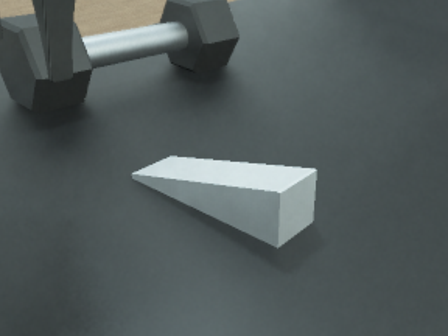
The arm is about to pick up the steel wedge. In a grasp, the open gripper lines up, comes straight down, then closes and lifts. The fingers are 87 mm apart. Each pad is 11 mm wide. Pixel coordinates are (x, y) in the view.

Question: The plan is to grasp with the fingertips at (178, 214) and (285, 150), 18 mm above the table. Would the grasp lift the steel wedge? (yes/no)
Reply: yes
